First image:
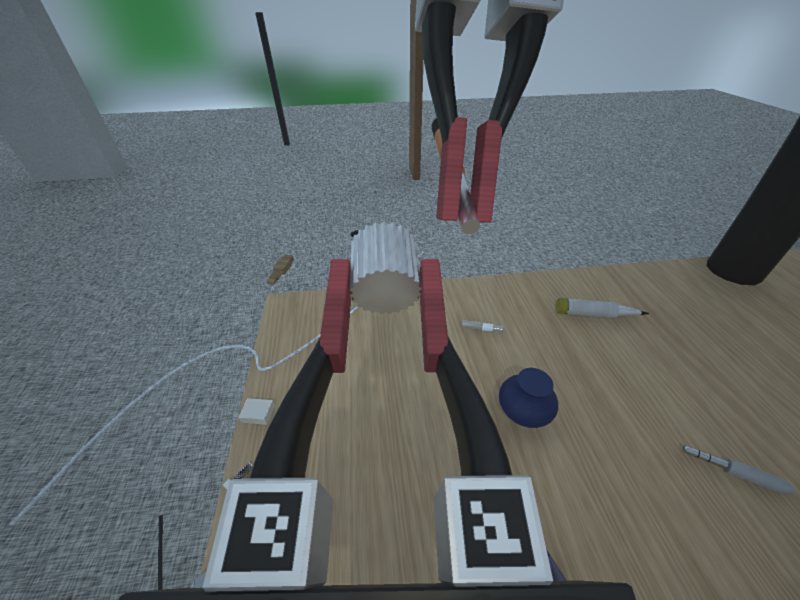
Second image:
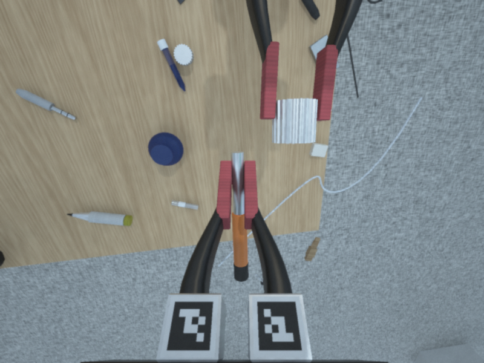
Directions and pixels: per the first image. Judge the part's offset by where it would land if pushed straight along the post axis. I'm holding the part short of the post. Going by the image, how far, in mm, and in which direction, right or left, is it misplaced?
31.3 mm, left
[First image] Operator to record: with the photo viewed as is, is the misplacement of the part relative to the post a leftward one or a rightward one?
Leftward
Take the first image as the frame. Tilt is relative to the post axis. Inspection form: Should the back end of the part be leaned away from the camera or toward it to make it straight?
The back end should be leaned 2° toward the camera.
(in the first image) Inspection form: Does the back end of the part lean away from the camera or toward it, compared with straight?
The back end leans 2° away from the camera.
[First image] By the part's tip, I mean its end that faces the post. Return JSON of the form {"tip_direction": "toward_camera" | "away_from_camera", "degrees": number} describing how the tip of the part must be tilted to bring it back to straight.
{"tip_direction": "away_from_camera", "degrees": 2}
